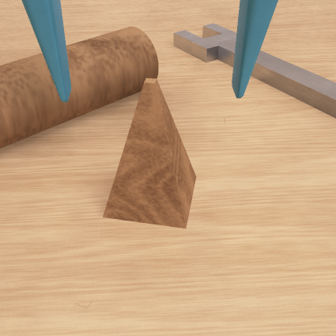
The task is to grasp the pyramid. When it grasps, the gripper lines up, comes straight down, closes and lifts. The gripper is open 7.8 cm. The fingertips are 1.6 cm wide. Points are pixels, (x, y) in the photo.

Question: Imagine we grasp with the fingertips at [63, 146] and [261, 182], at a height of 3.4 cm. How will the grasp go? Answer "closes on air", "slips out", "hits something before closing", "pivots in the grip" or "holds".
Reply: closes on air
